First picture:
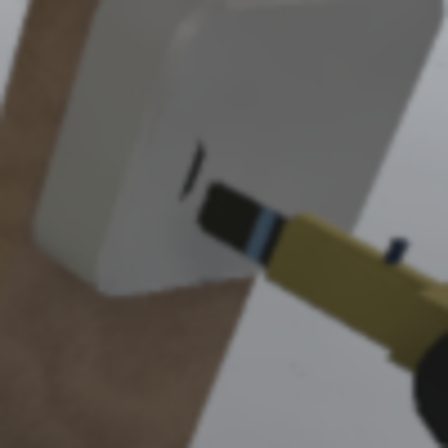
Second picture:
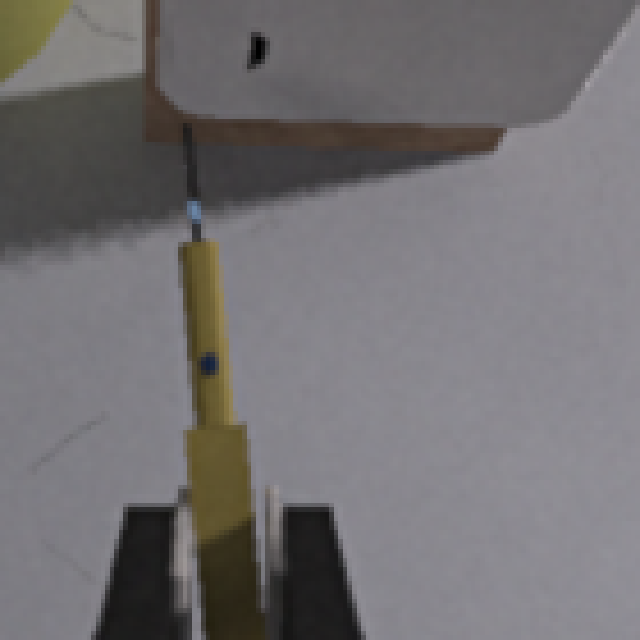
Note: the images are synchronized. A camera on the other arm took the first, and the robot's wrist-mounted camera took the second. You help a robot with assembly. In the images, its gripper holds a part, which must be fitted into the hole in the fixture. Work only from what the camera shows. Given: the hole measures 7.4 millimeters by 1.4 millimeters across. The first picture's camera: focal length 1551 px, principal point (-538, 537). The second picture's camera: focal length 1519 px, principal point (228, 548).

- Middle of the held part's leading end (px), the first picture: (204, 200)
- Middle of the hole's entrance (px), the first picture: (193, 171)
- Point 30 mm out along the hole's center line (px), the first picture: (431, 304)
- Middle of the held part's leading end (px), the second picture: (187, 131)
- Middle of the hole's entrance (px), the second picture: (258, 51)
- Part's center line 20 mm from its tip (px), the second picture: (210, 377)
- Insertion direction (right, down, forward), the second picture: [0.01, -0.99, 0.12]
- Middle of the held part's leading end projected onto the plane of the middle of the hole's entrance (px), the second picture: (188, 45)
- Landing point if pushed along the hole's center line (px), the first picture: (153, 171)

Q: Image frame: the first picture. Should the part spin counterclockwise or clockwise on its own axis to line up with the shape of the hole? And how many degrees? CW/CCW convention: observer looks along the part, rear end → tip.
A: 3° clockwise

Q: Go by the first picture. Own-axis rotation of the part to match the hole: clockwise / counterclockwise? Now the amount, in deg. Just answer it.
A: 3° clockwise

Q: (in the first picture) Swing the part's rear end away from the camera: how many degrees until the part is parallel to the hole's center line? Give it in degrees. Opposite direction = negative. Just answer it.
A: -6

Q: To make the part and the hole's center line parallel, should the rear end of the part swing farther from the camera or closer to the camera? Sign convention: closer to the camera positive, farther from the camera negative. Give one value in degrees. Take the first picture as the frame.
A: 6

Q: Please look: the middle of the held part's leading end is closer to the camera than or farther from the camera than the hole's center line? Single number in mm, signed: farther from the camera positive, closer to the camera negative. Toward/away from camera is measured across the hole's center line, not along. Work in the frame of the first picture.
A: -5.4

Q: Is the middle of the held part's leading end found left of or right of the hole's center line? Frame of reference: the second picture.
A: Left

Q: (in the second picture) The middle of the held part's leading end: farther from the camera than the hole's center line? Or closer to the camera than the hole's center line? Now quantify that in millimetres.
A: 1.0 mm closer

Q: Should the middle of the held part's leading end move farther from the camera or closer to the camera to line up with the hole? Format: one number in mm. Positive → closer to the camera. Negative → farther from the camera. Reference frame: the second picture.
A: -1.0
